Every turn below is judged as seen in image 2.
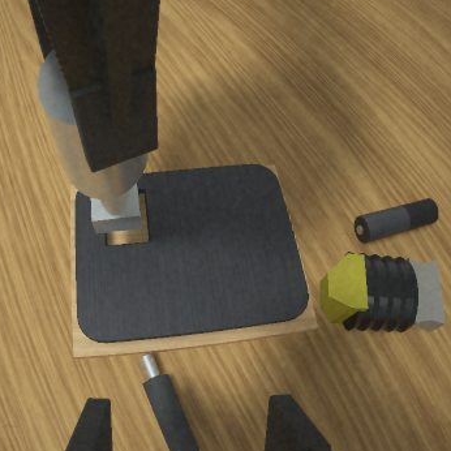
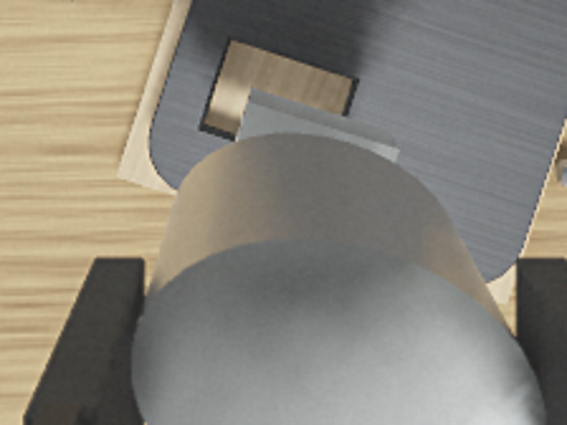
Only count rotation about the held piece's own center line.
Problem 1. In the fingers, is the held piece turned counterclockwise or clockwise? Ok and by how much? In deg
Clockwise, 17°

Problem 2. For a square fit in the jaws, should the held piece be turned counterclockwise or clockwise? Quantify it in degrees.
Counterclockwise, 17°
